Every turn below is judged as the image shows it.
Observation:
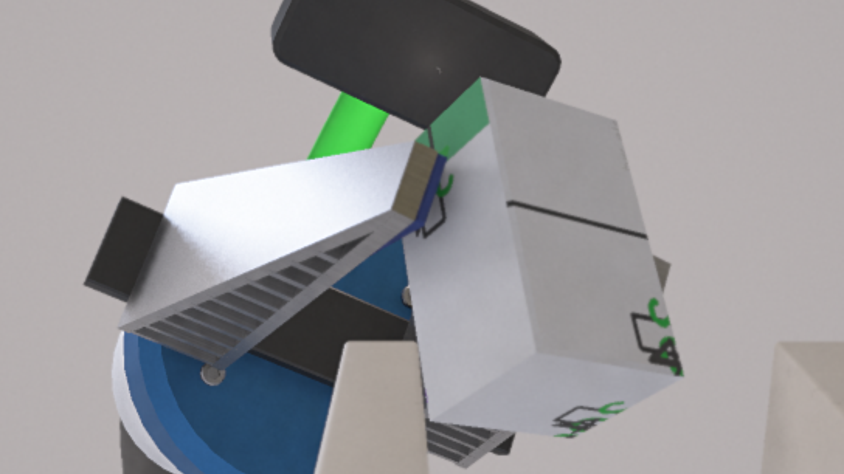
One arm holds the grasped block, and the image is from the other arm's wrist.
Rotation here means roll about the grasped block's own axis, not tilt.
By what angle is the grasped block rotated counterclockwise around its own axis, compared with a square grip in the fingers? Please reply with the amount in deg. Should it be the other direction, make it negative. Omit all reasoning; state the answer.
19
